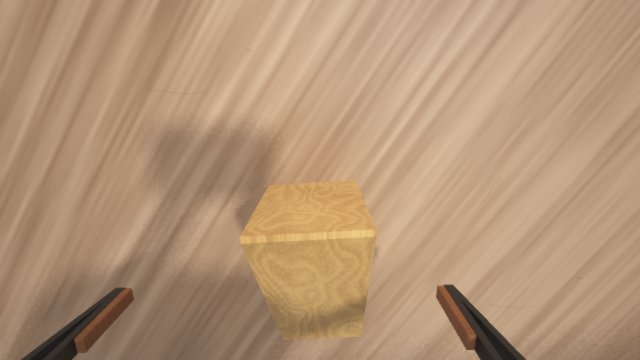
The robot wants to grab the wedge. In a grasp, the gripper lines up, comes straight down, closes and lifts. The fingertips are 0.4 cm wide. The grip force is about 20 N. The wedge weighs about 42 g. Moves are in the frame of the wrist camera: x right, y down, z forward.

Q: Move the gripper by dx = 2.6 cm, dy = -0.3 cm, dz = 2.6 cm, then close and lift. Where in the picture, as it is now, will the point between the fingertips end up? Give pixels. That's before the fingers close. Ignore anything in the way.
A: (365, 259)

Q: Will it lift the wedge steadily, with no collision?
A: Yes.

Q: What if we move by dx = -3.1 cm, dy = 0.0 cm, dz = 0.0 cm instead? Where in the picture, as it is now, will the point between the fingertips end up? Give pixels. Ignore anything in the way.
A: (177, 292)
